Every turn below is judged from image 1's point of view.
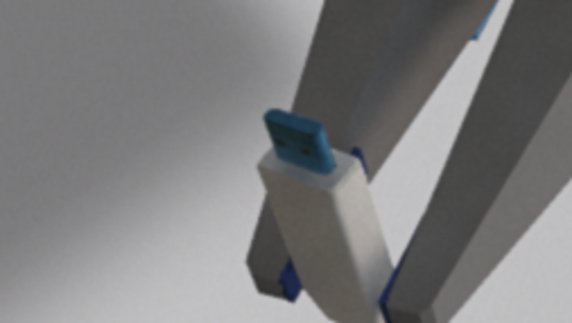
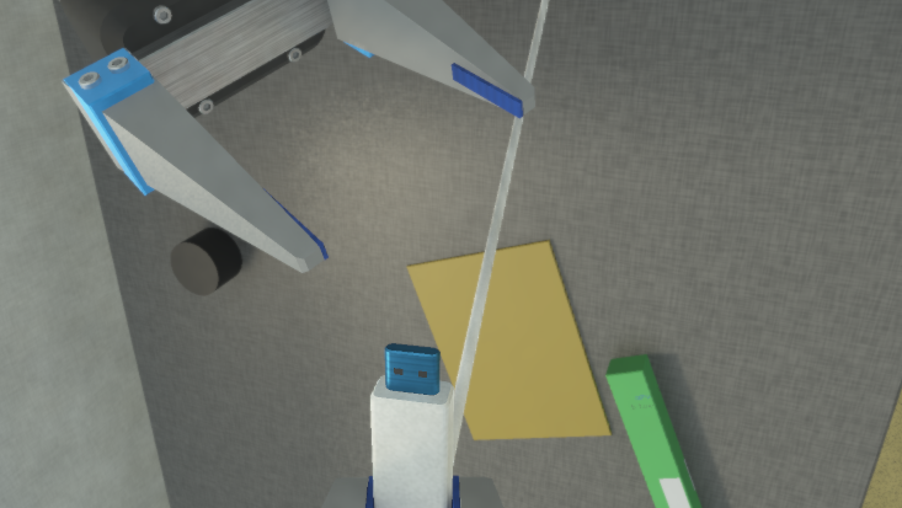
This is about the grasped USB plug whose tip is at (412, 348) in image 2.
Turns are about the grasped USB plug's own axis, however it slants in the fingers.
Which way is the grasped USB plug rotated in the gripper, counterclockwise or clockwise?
clockwise
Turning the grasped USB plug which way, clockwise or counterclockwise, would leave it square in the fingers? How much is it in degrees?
11 degrees counterclockwise
